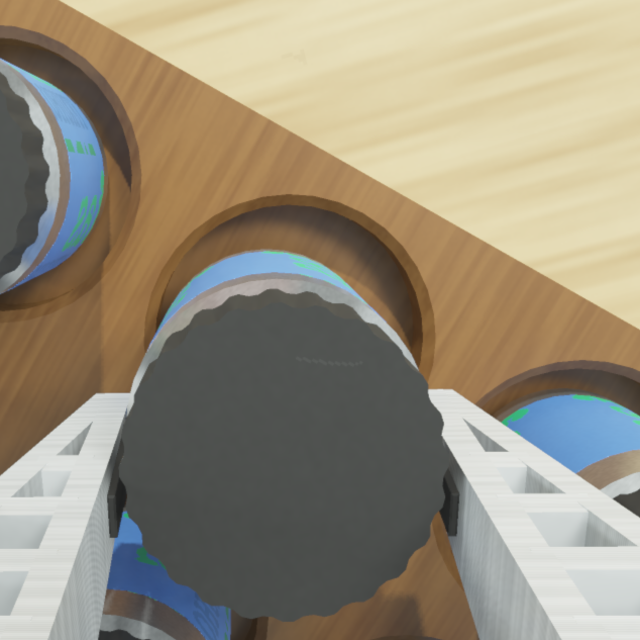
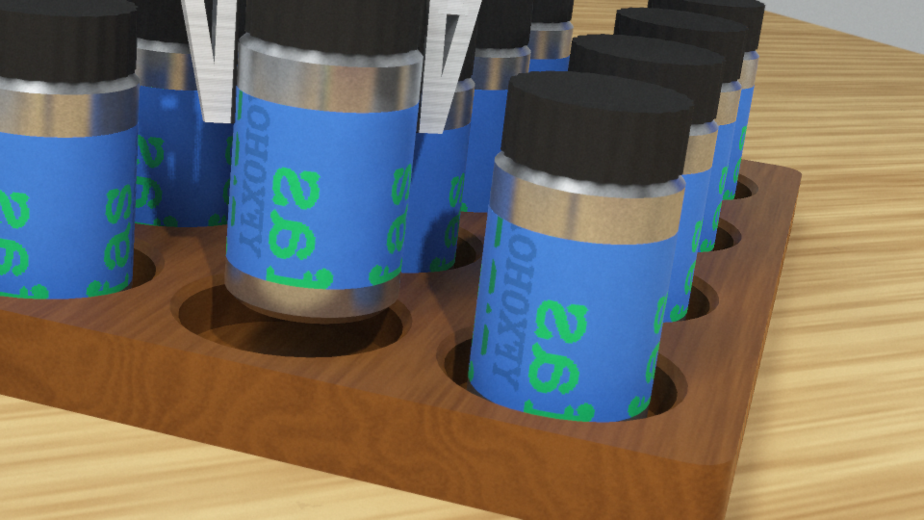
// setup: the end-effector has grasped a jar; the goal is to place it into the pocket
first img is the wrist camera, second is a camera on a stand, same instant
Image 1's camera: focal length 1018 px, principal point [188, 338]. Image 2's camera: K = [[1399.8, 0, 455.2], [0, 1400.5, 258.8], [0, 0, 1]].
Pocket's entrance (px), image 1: [288, 341]
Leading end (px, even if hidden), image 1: [265, 355]
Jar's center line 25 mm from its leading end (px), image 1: [270, 387]
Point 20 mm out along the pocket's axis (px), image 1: [295, 364]
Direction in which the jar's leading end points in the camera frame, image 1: [0.05, -0.16, 0.99]
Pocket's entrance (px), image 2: [292, 310]
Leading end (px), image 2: [311, 295]
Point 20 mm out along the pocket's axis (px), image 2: [300, 209]
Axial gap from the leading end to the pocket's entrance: 2.4 mm
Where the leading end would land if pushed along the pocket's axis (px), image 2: [310, 306]
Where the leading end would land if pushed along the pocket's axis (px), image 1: [265, 352]
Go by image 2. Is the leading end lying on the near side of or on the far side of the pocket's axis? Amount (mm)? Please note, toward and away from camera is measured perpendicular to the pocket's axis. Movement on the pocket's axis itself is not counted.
2.4 mm to the far side
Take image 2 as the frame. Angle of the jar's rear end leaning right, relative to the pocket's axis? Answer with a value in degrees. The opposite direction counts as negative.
0
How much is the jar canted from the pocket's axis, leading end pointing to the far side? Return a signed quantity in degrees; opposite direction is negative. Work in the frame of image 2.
0
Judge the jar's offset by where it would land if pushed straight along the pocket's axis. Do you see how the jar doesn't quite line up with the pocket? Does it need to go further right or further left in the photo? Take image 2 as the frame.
It needs to go further left.
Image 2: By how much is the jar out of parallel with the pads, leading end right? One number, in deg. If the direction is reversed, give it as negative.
0
